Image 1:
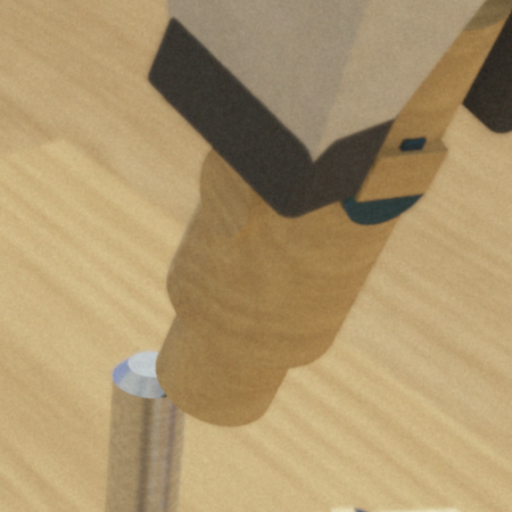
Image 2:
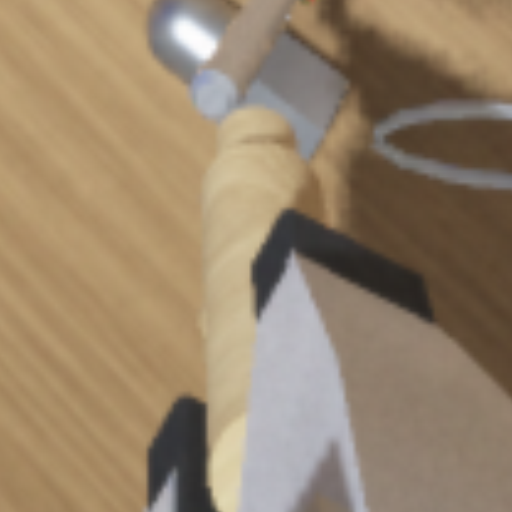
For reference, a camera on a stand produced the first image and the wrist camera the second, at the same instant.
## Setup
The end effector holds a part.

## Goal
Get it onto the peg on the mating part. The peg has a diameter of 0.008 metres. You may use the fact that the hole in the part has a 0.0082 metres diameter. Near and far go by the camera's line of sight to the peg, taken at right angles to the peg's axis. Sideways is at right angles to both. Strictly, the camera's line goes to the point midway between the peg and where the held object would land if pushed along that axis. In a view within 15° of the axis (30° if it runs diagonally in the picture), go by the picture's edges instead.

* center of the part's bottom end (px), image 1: (213, 381)
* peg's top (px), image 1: (151, 364)
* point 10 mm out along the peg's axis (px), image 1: (157, 280)
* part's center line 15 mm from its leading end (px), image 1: (262, 279)
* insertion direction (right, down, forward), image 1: [-0.04, 0.88, 0.48]
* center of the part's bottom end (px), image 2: (256, 143)
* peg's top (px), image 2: (211, 100)
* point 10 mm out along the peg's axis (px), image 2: (192, 130)
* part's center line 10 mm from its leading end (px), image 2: (260, 190)
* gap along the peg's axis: 2.3 mm
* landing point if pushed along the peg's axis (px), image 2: (259, 136)
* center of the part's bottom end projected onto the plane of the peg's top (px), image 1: (211, 400)
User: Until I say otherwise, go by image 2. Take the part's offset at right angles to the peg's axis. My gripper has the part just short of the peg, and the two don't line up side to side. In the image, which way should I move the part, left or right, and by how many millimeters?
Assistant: Left, 8.7 mm
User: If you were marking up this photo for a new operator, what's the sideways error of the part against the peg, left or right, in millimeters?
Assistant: Right, 8.7 mm
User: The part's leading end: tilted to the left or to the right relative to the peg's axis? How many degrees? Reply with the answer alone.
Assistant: 19.8 degrees left
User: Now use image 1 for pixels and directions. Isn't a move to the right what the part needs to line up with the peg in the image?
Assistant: No
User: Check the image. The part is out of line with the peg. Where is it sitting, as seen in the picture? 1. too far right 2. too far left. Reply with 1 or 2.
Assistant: 1
